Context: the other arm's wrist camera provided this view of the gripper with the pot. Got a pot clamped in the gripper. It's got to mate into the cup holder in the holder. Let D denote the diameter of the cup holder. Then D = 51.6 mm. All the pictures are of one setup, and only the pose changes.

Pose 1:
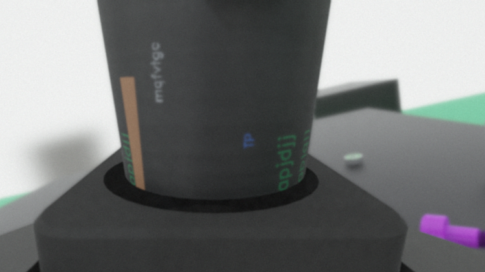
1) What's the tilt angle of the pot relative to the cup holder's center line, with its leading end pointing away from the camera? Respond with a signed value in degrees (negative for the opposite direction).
1
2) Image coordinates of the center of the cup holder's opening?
(209, 170)
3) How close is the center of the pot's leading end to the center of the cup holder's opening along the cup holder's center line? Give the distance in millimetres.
1 mm

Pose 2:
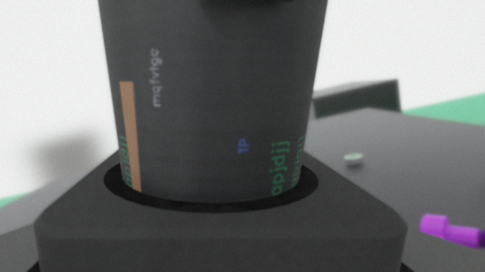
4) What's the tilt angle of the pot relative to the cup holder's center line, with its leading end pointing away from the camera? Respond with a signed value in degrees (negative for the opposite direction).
0
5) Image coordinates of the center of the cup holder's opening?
(209, 170)
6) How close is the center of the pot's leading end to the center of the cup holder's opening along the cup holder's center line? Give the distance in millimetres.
0 mm

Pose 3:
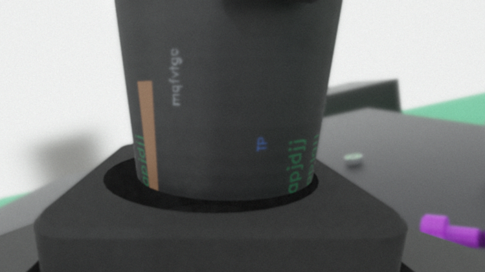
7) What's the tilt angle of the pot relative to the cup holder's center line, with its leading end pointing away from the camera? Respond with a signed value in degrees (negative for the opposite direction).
0
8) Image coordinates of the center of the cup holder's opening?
(209, 170)
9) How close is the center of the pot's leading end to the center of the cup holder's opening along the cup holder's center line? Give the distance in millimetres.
0 mm

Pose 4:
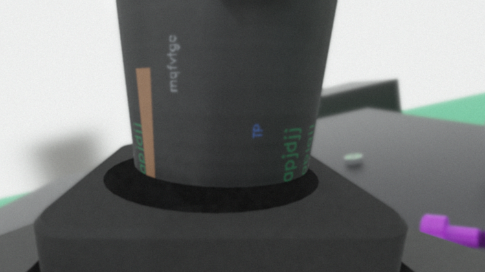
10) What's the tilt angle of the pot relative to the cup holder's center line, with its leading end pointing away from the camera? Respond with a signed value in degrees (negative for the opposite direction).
-1
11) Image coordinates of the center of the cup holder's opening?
(209, 170)
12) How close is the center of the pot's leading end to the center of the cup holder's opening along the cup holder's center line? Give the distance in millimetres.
2 mm
